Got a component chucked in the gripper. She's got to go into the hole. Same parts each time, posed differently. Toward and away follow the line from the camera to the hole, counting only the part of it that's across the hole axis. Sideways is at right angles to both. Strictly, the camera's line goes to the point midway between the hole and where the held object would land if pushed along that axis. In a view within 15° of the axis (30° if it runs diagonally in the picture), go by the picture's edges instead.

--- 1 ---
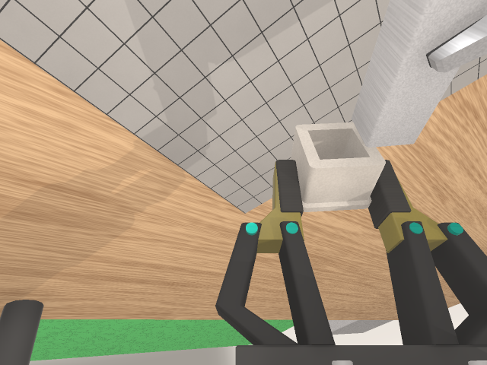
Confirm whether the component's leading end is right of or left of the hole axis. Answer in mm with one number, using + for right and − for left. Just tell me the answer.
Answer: +15.1

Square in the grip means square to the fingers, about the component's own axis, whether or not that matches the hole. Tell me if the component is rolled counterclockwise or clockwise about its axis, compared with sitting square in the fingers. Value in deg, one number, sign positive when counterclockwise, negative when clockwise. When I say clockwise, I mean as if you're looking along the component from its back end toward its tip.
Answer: 0

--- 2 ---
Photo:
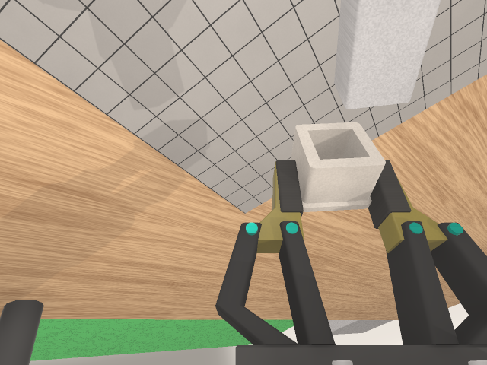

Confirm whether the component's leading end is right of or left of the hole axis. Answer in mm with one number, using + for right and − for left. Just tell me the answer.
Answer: +5.5

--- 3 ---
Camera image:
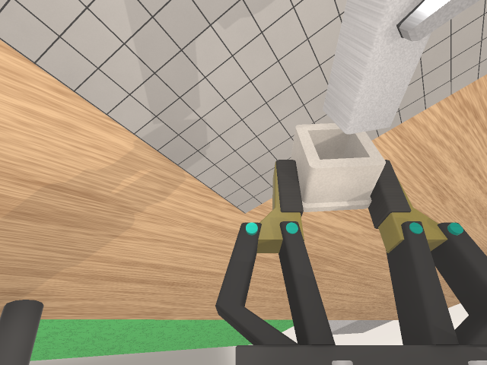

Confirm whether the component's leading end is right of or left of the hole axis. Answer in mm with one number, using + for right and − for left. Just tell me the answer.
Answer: +3.9

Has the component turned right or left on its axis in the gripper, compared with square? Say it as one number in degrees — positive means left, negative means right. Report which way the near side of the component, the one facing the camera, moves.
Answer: 0
